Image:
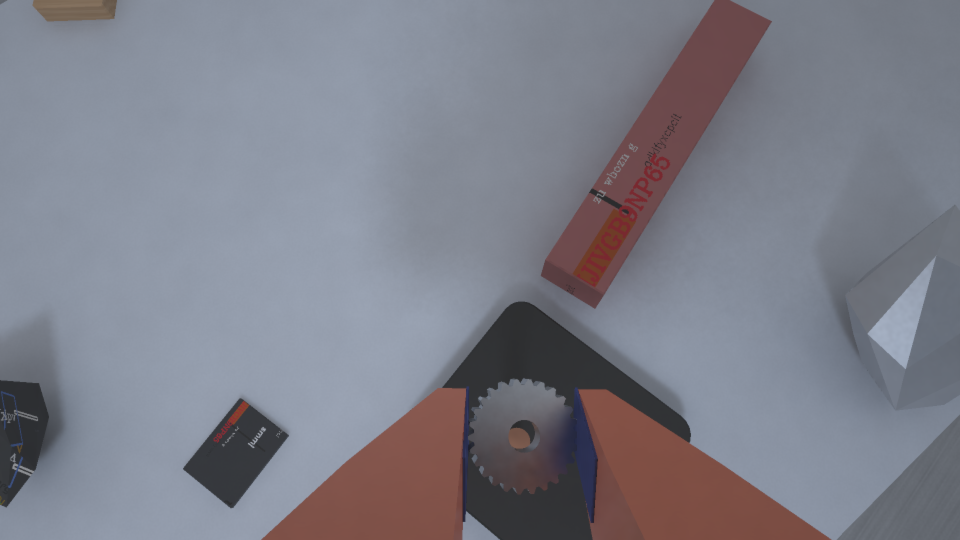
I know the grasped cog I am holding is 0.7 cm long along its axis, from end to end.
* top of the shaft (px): (516, 441)
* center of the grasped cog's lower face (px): (519, 432)
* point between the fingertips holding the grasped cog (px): (521, 414)
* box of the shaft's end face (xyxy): [503, 427, 530, 455]
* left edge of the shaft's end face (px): (503, 441)
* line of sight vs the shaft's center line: 4.5 degrees
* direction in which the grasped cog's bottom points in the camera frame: [-0.09, 0.13, 0.99]
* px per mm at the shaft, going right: 3.6
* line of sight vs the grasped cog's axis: 10.6 degrees
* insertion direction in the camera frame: [0.00, 0.30, 0.95]
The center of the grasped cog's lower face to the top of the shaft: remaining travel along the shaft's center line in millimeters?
Hard to tell from nearly end-on: about 7 to 27 mm. A look from the side would settle it.
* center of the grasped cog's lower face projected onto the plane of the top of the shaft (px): (515, 438)
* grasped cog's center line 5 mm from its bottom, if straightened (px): (520, 431)
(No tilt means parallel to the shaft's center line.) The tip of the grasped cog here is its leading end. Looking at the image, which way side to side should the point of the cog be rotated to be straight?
Right
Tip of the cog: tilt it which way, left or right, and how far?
5.5° to the right
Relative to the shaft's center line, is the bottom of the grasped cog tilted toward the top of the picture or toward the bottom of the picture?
up
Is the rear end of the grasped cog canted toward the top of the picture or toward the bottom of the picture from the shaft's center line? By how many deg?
10.1 degrees down
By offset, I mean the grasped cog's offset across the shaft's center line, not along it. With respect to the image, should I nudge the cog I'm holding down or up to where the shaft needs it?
down
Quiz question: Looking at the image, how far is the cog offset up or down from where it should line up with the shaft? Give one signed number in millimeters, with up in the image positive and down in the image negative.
+0.8 mm
